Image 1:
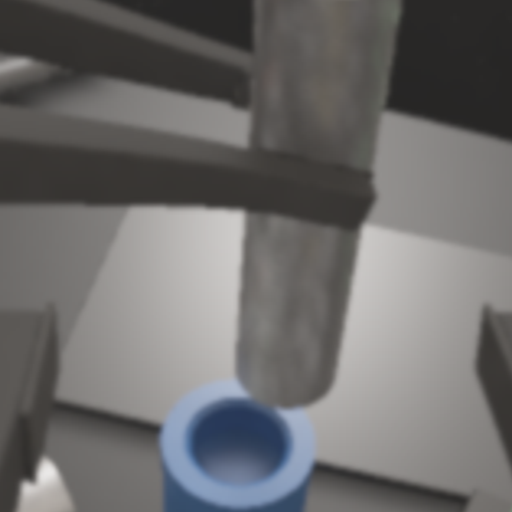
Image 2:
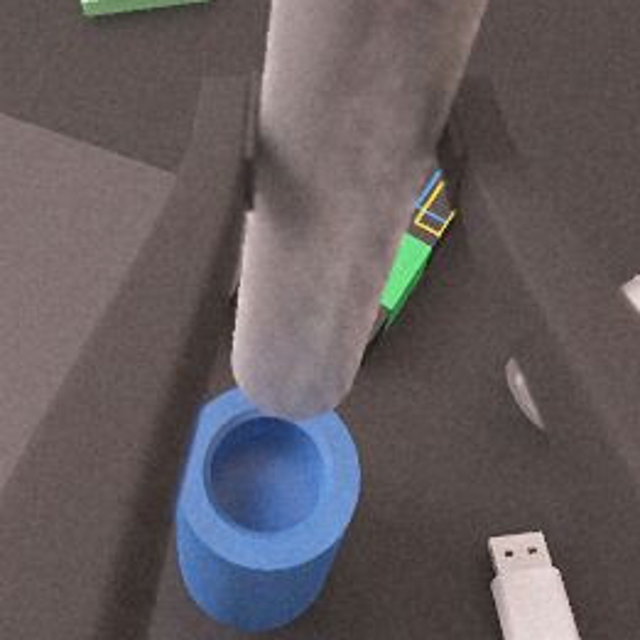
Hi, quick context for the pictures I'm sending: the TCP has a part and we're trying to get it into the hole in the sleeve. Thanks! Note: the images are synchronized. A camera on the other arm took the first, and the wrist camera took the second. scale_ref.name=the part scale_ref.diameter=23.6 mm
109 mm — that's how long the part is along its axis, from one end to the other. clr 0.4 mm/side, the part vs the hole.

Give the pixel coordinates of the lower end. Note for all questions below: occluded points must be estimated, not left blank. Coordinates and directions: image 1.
x=285, y=367
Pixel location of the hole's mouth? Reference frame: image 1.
x=238, y=440
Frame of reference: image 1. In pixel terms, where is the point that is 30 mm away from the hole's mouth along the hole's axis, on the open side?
x=244, y=365
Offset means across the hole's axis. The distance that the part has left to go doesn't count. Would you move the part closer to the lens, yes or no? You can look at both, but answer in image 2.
Yes
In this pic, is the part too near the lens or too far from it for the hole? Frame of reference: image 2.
Too far
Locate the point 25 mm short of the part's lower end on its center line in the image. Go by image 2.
x=309, y=292
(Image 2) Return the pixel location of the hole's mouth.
x=268, y=469
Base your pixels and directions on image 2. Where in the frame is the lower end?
x=293, y=359
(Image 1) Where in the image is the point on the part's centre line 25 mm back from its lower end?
x=294, y=295
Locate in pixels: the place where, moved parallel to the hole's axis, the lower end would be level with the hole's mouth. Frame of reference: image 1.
x=276, y=447
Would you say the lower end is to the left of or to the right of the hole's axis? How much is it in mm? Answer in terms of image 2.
1.0 mm right
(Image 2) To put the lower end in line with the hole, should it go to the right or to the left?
Left
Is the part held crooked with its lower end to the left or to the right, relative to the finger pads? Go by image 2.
Left
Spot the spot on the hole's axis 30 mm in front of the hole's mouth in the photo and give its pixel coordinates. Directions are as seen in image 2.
x=279, y=410
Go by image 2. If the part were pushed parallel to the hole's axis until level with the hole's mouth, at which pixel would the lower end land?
x=281, y=427
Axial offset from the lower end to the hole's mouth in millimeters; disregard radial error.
31.9 mm
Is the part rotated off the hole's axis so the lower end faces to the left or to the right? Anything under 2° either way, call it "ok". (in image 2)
ok
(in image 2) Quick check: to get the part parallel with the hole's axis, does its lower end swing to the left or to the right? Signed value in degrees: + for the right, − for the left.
1
